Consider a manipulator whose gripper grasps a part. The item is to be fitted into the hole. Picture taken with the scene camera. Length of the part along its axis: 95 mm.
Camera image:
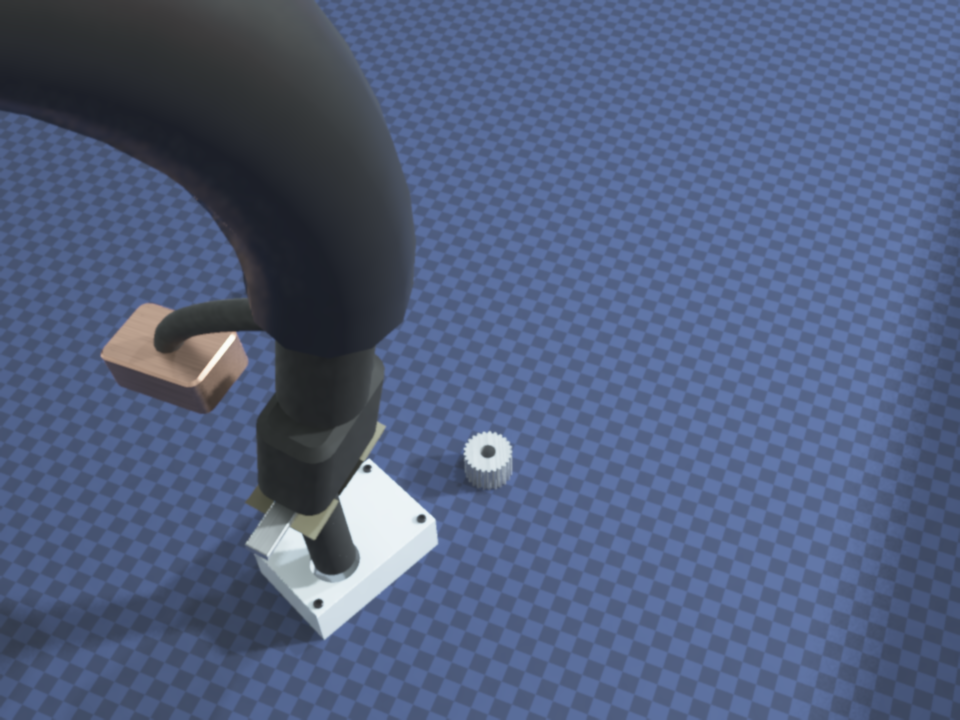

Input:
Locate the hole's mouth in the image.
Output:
[334, 559]
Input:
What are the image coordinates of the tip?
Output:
[334, 555]
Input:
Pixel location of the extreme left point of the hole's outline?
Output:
[310, 567]
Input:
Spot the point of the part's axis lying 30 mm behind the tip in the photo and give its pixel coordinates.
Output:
[324, 528]
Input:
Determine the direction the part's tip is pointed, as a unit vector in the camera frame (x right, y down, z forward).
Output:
[0.07, 0.63, 0.78]
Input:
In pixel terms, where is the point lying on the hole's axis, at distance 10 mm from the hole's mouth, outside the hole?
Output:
[332, 551]
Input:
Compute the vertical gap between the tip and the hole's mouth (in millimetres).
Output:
8.6 mm
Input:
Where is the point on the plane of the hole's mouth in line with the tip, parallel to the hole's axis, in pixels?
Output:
[336, 562]
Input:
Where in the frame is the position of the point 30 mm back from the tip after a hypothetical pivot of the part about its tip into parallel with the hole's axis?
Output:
[326, 528]
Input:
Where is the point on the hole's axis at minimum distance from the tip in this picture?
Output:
[333, 552]
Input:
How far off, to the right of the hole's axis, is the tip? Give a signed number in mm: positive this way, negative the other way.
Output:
+0.1
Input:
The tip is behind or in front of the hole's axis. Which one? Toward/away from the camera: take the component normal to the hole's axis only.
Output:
In front
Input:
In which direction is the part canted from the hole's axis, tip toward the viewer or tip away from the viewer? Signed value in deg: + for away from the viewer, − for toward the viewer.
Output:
-1
